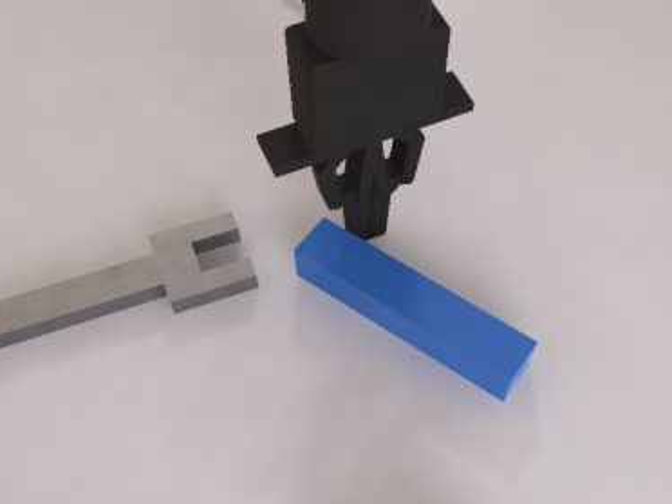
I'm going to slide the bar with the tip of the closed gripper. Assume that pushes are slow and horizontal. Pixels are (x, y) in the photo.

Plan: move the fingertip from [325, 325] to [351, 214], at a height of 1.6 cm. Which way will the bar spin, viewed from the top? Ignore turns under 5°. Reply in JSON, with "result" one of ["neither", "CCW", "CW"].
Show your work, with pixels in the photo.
In the photo, it goes mostly up.
The center of mass is at [411, 306].
The push's line passes left of the center of mass.
Pushing up, left of the center of mass, turns it clockwise.
Answer: {"result": "CW"}
